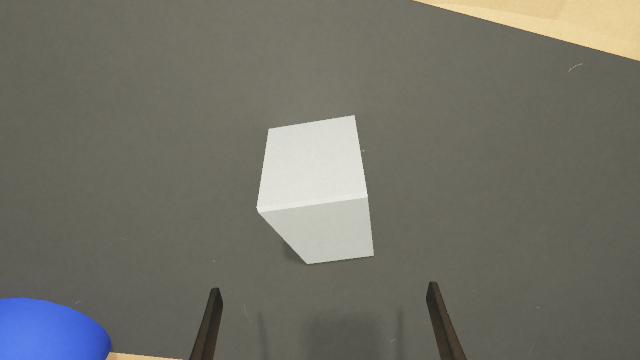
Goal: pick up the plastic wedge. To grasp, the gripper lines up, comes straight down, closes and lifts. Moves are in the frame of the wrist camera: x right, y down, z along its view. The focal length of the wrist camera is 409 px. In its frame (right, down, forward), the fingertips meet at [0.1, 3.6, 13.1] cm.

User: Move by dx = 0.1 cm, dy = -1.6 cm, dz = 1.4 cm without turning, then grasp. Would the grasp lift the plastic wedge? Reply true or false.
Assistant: false
